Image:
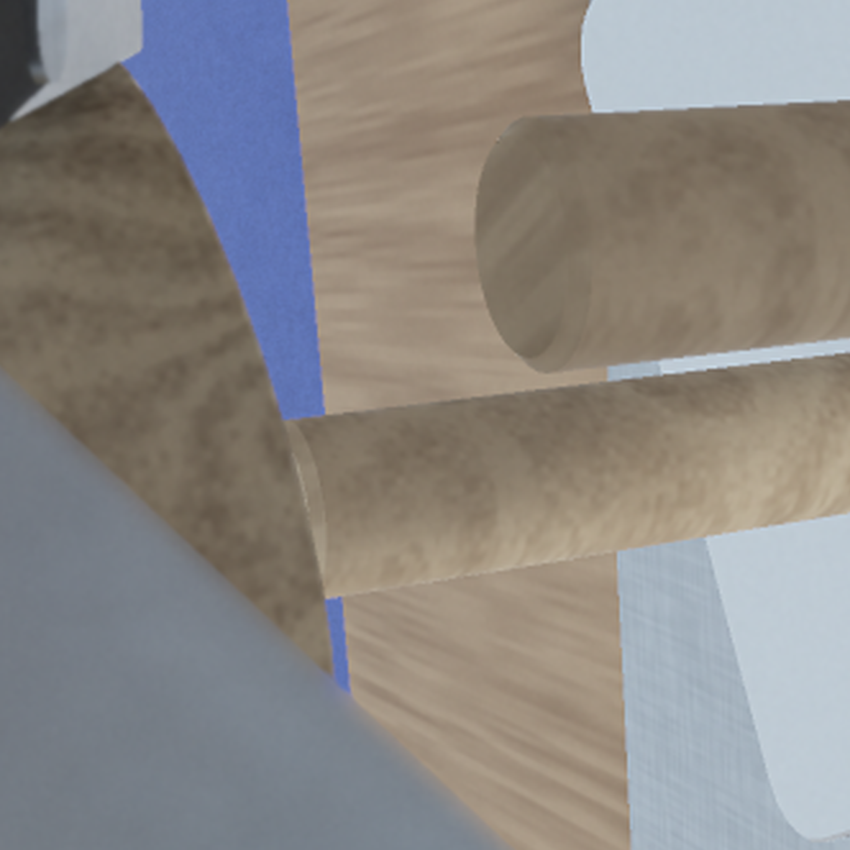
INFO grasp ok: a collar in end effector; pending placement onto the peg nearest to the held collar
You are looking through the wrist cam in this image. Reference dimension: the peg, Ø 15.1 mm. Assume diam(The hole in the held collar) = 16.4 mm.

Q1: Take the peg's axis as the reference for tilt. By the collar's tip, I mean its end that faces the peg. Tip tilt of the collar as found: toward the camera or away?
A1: As found, the tip is tilted 2° toward the camera.
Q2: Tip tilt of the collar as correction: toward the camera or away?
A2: As correction, the tip should be tilted 2° away from the camera.
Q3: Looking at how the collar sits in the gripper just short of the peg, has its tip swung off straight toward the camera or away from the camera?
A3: Its tip has swung 2° toward the camera.
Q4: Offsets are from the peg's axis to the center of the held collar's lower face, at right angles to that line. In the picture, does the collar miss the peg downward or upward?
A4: It misses downward in the picture.
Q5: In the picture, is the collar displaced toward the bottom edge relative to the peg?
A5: Yes
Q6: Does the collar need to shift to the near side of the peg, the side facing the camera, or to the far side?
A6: near
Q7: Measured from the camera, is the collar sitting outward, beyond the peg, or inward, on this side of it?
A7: Outward
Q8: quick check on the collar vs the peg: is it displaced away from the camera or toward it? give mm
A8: away from the camera, 1.5 mm
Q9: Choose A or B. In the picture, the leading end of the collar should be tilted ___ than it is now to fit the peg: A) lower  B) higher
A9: A
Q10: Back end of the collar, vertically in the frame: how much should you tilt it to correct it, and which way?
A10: 10°, up
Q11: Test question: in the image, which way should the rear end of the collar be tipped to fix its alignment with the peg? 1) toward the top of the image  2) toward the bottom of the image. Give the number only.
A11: 1
